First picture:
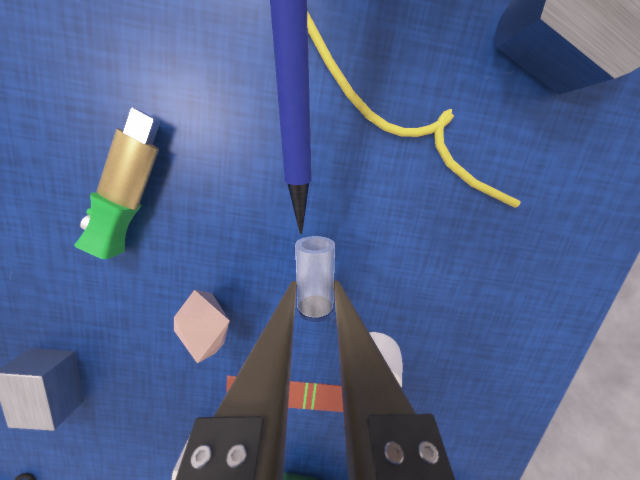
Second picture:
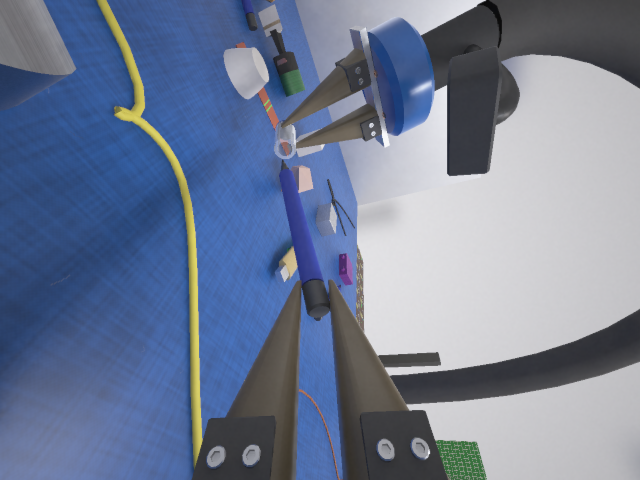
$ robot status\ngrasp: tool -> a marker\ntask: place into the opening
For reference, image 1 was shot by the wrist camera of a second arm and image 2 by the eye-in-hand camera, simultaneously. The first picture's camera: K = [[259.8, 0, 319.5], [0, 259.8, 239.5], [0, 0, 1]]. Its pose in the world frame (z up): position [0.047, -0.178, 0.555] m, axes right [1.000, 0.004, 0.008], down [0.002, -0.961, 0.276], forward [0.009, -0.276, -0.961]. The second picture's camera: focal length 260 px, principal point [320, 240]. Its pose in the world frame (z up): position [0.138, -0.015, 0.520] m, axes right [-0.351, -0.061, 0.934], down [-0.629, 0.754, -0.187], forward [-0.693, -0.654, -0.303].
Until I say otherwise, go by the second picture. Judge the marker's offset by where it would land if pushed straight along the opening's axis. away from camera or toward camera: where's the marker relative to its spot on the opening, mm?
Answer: away from camera, 8.6 mm
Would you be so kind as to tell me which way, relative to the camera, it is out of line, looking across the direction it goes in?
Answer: Away from the camera
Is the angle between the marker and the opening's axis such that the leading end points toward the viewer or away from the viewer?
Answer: Away
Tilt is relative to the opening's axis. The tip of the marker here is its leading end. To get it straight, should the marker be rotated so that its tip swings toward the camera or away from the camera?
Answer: Toward the camera
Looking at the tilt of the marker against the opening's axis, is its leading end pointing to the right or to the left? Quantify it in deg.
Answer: Left, 7°
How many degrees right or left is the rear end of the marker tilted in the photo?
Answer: 7° right.
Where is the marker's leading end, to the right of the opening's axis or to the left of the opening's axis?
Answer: Left
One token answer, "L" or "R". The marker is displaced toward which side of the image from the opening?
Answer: L
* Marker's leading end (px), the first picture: [301, 233]
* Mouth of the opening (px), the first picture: [315, 244]
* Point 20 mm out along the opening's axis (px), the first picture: [315, 202]
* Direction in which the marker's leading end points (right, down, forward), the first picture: [0.01, 0.84, 0.54]
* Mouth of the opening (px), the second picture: [285, 149]
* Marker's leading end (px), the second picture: [282, 160]
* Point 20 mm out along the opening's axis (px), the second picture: [284, 161]
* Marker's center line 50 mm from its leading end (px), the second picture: [290, 192]
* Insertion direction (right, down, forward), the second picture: [-0.08, -0.72, 0.69]
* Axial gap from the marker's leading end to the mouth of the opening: 2.8 mm
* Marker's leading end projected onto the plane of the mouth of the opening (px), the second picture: [282, 158]
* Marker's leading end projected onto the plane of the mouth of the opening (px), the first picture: [301, 239]
